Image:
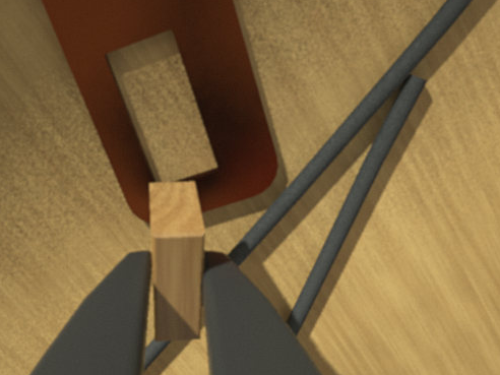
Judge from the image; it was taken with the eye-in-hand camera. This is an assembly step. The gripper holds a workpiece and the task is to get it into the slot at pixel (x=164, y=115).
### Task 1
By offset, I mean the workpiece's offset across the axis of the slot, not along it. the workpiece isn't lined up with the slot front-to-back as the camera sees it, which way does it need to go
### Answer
forward, toward the camera
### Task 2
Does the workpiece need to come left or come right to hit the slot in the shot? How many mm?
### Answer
Left, 5 mm
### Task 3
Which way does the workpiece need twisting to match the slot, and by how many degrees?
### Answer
Counterclockwise, 19°
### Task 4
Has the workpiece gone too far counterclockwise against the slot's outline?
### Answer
No
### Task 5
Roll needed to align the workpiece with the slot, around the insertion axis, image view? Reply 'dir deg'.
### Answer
ccw 19
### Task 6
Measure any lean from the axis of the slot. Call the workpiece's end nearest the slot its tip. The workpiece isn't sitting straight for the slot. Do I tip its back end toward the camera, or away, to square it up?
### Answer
Toward
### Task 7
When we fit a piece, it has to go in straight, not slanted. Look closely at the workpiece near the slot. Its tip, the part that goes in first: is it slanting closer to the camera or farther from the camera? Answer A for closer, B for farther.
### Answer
A
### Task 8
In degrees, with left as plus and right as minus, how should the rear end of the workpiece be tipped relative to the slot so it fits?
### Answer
+6°
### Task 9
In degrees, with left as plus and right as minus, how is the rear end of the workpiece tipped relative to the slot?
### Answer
-6°
